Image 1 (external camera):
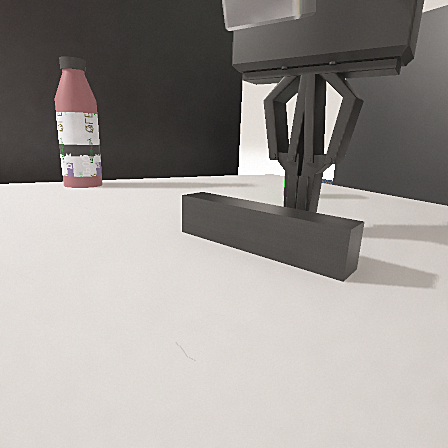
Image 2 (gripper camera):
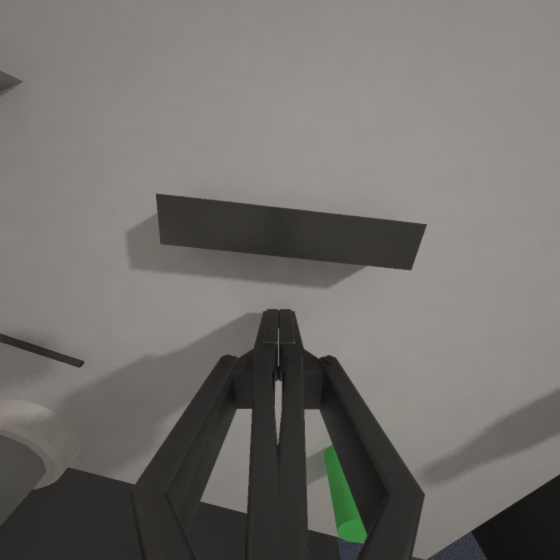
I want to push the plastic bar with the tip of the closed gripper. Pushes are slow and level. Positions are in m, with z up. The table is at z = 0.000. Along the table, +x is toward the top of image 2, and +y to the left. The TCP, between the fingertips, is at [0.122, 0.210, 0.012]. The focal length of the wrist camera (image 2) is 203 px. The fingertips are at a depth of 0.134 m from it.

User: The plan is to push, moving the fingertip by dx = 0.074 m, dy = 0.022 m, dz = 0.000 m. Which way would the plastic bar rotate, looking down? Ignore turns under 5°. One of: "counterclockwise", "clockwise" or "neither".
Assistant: clockwise
